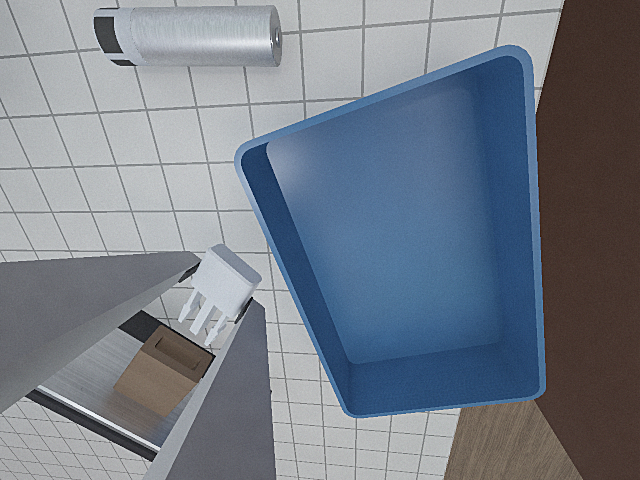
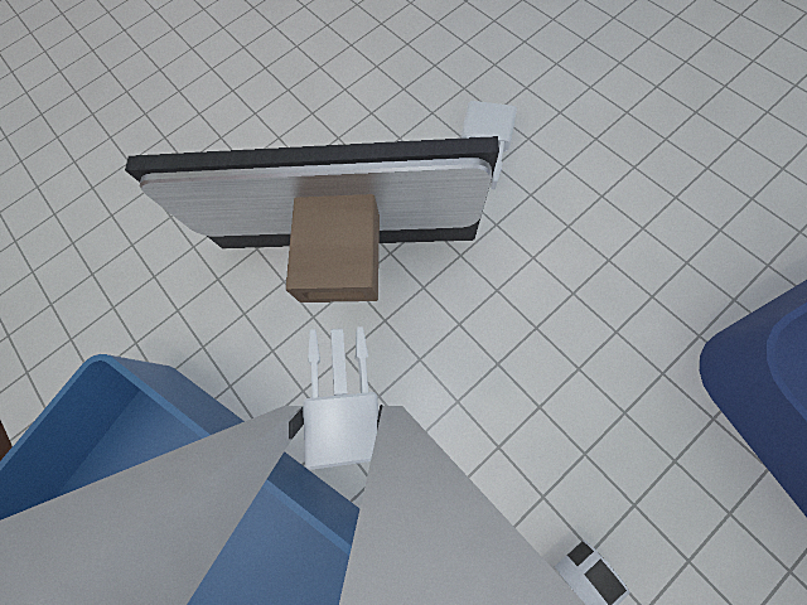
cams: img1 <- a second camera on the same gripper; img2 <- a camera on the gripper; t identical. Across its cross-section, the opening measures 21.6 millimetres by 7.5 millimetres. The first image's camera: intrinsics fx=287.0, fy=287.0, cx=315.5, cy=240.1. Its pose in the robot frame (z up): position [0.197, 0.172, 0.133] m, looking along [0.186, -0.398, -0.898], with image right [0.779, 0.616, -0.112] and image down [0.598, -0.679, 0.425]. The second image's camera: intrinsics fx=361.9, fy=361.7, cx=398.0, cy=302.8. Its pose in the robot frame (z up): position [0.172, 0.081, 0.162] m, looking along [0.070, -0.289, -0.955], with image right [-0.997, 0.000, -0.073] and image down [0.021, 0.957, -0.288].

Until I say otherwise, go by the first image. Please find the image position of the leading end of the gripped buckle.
(197, 329)
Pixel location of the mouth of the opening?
(178, 353)
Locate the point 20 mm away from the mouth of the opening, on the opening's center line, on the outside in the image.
(197, 329)
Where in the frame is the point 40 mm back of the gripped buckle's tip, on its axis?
(230, 271)
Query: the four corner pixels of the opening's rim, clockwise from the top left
(163, 335), (201, 358), (194, 371), (153, 347)
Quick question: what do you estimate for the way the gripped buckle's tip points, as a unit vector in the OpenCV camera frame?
[-0.53, 0.74, 0.42]
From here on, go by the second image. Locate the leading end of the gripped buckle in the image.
(336, 330)
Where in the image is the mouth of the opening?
(333, 295)
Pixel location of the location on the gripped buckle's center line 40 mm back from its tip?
(343, 445)
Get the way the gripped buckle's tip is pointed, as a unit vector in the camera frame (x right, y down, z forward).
[-0.11, -0.95, 0.30]
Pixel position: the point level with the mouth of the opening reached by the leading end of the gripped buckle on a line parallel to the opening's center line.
(338, 301)
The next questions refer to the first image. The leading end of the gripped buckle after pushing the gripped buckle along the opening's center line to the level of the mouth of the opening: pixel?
(187, 341)
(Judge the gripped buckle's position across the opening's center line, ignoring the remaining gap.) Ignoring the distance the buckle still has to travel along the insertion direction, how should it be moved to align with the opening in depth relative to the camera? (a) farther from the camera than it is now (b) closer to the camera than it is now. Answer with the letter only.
b
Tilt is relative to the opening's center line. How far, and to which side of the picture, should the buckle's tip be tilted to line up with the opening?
6.2° to the left
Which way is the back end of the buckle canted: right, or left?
It's canted left.
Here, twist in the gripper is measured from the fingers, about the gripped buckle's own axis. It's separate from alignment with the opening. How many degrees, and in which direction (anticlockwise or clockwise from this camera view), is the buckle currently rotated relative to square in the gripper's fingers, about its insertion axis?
11.9°, clockwise
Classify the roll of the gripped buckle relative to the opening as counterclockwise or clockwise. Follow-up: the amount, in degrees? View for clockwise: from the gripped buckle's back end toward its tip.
Clockwise, 16.1 degrees
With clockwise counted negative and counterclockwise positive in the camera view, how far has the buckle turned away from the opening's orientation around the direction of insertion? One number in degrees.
-16.1°
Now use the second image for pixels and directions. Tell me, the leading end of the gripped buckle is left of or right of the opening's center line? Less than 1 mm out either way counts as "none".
Right
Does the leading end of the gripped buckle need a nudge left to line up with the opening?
Yes
